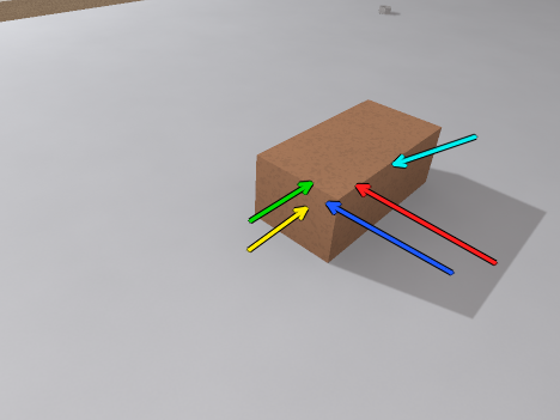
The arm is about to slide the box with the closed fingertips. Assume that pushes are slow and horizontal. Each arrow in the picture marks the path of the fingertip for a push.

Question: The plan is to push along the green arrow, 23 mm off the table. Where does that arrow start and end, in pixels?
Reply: From [250, 220] to [310, 183]

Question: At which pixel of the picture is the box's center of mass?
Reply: [350, 170]

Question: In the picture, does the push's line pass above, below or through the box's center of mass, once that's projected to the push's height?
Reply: Through it

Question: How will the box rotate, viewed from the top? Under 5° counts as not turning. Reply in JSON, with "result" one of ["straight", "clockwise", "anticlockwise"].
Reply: {"result": "straight"}
